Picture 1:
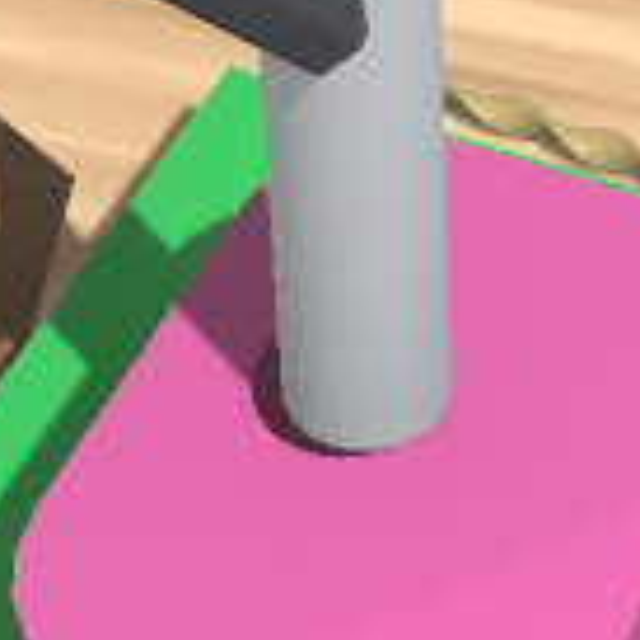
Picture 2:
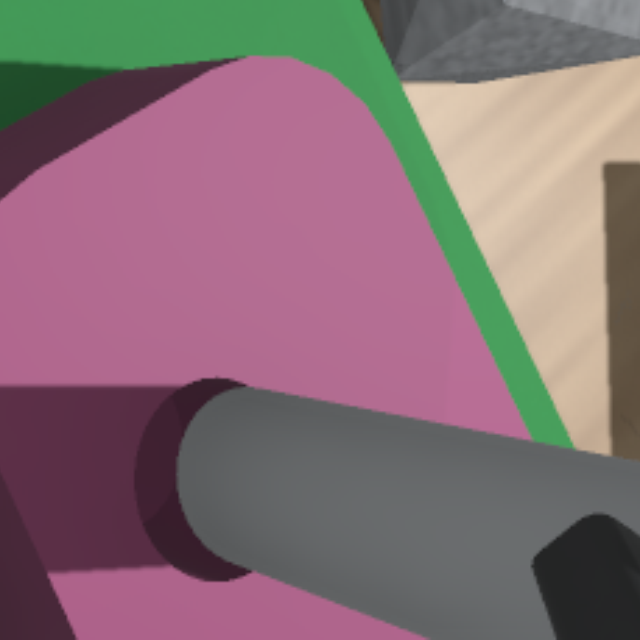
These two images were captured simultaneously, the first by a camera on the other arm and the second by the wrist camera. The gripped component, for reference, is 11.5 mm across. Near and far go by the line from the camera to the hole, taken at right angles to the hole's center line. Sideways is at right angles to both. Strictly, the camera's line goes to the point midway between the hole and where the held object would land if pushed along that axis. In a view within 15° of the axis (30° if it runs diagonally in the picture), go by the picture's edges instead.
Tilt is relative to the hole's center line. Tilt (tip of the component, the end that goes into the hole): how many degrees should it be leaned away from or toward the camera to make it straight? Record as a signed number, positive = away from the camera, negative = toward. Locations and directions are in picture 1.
2°

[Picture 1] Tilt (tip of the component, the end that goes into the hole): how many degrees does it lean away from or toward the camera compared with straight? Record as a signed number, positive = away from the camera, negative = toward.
-2°

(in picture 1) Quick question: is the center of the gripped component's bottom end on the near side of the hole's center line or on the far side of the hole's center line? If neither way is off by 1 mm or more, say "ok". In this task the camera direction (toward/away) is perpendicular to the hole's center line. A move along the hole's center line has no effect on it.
Near side

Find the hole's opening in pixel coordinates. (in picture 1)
(346, 381)

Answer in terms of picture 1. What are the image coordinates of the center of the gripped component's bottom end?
(366, 393)

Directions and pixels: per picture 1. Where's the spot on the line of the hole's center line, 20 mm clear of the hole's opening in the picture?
(336, 169)

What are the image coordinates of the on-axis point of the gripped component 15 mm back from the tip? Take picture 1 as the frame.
(359, 228)

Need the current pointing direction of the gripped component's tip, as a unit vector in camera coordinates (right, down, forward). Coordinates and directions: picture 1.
[0.02, 0.84, 0.54]

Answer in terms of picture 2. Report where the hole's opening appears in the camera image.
(217, 478)

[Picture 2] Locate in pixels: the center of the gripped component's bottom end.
(245, 473)

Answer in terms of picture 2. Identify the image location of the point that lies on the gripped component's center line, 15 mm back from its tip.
(388, 514)

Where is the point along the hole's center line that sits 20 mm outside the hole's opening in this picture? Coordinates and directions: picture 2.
(425, 544)

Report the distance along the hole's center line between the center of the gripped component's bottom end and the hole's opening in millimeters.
0 mm

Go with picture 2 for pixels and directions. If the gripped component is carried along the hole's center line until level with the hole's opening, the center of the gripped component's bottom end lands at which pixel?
(242, 472)

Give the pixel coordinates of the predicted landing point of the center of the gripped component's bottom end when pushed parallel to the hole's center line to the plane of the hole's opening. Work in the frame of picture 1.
(367, 396)

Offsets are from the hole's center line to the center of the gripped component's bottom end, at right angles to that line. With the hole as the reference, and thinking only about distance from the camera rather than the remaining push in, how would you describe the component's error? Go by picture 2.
Further from the camera than the target

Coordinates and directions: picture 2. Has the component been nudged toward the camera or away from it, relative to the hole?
Away from it
